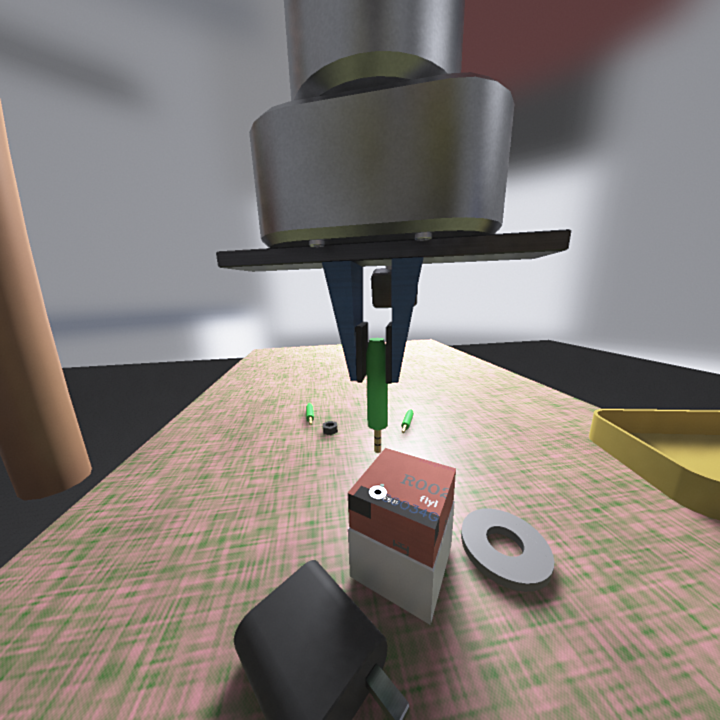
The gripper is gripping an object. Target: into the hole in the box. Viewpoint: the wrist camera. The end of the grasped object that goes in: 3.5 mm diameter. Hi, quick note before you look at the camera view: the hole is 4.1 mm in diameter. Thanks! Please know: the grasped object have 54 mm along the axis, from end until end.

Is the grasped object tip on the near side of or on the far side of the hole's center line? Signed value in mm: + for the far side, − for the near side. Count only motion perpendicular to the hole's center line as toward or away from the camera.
-0.7

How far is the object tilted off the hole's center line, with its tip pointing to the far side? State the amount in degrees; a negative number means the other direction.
+1

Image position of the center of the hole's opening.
(377, 492)

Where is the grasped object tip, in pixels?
(377, 451)

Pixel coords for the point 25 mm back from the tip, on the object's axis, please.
(377, 402)

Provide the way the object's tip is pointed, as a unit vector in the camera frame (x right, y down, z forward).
[0.03, 0.97, 0.26]

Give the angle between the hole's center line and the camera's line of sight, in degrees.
49

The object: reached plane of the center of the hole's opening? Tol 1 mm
no

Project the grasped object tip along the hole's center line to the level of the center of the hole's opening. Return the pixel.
(378, 493)
